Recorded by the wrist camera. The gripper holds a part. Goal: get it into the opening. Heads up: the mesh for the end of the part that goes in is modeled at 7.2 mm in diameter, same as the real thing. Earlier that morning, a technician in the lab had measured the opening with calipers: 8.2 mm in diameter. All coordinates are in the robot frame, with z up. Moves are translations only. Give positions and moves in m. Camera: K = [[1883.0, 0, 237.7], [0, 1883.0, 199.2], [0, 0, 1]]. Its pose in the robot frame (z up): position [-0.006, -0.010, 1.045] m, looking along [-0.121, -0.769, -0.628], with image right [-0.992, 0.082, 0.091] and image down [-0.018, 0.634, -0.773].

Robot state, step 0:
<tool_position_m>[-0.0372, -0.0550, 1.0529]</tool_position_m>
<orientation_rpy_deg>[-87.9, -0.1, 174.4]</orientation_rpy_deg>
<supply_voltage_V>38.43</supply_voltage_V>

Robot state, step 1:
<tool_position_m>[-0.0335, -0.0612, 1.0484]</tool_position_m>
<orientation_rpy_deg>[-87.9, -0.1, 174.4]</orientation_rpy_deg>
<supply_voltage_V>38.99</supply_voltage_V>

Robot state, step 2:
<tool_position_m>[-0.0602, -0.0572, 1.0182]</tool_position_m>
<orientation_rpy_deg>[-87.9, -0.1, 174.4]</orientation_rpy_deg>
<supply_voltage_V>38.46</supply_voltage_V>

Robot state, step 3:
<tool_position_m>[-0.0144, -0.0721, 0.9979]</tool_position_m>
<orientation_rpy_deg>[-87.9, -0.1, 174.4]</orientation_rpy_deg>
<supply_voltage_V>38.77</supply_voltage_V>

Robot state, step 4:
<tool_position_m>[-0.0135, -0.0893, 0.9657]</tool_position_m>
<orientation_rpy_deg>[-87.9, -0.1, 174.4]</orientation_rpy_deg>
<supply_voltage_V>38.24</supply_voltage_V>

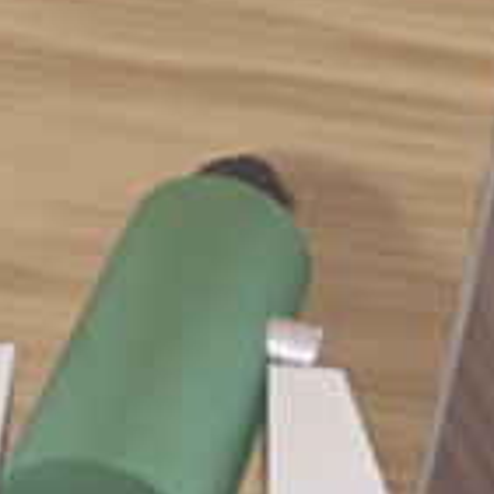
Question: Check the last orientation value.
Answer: [-87.9, -0.1, 174.4]
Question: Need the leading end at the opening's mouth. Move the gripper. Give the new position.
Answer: [-0.0136, -0.0924, 0.9613]
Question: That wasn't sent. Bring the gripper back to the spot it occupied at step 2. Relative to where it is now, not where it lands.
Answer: [-0.0467, 0.0321, 0.0525]
